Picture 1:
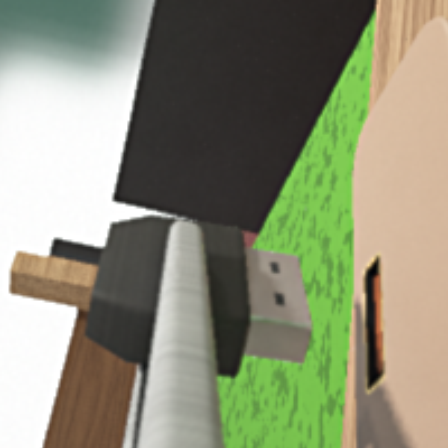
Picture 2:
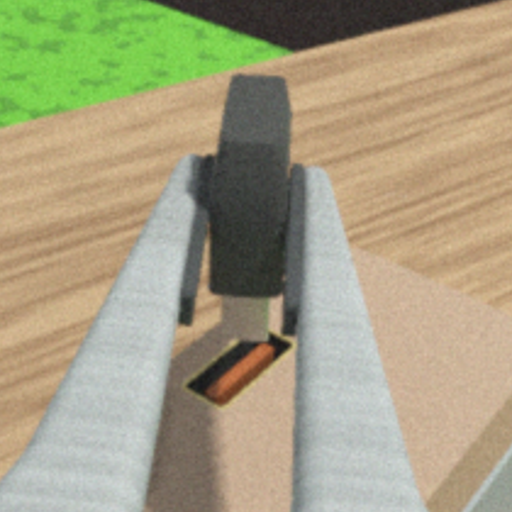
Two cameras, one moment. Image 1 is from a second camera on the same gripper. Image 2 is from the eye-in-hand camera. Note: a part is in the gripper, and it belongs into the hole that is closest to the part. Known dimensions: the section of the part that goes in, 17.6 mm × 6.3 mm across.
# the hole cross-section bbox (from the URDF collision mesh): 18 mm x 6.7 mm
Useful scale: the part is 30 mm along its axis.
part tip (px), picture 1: [300, 306]
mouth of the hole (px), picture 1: [373, 320]
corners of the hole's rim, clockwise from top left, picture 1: [379, 253], [384, 376], [367, 392], [364, 272]
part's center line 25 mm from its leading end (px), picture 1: [130, 279]
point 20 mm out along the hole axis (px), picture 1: [241, 292]
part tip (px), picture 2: [247, 301]
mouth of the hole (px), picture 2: [241, 365]
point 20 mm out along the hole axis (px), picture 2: [254, 246]
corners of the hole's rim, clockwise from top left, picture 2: [183, 386], [257, 325], [295, 344], [222, 408]
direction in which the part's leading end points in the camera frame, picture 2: [-0.04, 0.90, 0.44]
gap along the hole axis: 11.1 mm
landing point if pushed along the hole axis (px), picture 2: [240, 365]
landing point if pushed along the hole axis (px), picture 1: [373, 321]
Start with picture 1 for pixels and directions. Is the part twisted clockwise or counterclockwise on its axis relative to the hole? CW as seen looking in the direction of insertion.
counterclockwise
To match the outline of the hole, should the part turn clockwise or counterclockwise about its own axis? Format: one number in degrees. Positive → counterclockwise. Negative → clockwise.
-32
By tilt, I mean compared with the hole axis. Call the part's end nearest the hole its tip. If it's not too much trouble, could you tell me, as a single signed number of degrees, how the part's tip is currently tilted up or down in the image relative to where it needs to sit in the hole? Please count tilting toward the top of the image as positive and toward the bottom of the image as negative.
+3°
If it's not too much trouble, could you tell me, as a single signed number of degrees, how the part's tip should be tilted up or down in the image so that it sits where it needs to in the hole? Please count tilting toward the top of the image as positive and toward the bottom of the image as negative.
-3°
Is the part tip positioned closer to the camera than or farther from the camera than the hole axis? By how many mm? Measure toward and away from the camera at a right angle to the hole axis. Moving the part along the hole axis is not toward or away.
closer, 0.1 mm
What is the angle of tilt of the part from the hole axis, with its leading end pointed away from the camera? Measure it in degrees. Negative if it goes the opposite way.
-2
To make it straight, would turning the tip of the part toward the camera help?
No
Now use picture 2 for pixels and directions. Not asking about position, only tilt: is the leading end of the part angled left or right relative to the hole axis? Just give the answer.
right
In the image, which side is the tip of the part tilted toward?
Right
